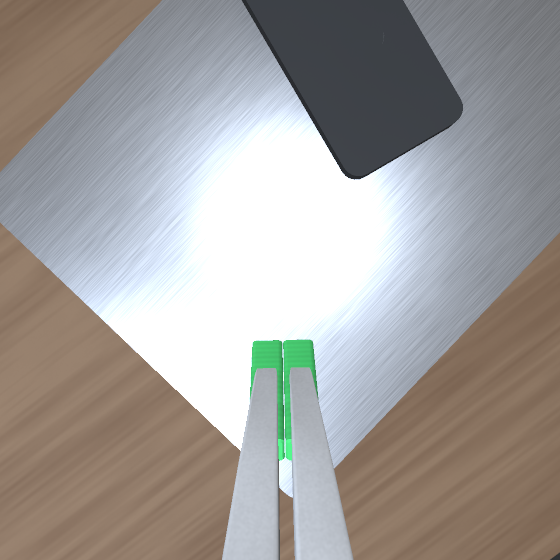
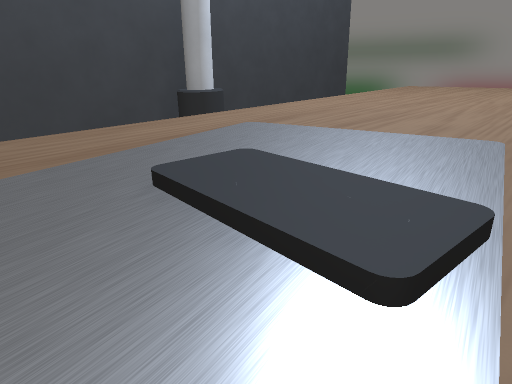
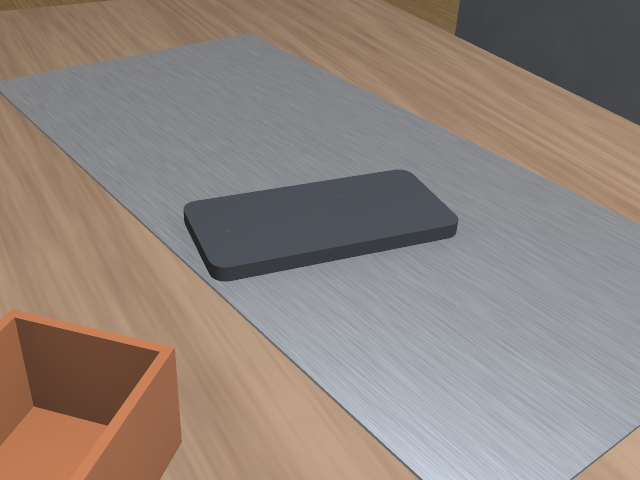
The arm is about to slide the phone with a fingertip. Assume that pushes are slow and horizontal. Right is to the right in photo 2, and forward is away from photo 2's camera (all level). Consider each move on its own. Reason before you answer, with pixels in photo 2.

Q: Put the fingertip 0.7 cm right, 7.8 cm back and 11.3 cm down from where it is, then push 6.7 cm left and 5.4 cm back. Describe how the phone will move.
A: Center of mass: (287, 193)
Path: (294, 153) to (177, 179)
Looking along the push, its line passes 5.5 cm right of the center of mass.
Pushing on the right turns it counterclockwise.
Answer: It slides, and turns counterclockwise by about 40° (seen from above).

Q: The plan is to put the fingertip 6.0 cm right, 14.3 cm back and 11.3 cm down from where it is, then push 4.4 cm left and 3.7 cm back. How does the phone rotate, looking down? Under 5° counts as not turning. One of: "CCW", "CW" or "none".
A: Center of mass: (287, 193)
Path: (413, 180) to (342, 210)
Looking along the push, its line passes 3.0 cm left of the center of mass.
Pushing on the left turns it clockwise.
Answer: CW

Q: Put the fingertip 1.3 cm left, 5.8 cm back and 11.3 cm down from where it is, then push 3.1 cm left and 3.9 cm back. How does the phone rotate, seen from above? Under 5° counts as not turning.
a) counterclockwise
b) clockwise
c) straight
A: Center of mass: (287, 193)
Path: (263, 147) to (215, 161)
Looking along the push, its line passes 6.9 cm right of the center of mass.
Pushing on the right turns it counterclockwise.
Answer: a

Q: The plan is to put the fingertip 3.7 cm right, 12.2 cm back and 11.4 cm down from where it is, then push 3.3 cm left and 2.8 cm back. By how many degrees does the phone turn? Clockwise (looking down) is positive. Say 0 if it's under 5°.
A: Center of mass: (287, 193)
Path: (355, 171) to (301, 189)
Looking along the push, its line passes 0.1 cm right of the center of mass.
That leaves almost no lever to turn it.
Answer: 0

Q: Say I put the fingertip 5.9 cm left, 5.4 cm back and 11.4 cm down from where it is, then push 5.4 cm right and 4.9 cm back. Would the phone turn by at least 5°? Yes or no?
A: Center of mass: (287, 193)
Path: (201, 147) to (278, 163)
Looking along the push, its line passes 3.9 cm left of the center of mass.
Pushing on the left turns it clockwise.
Answer: Yes
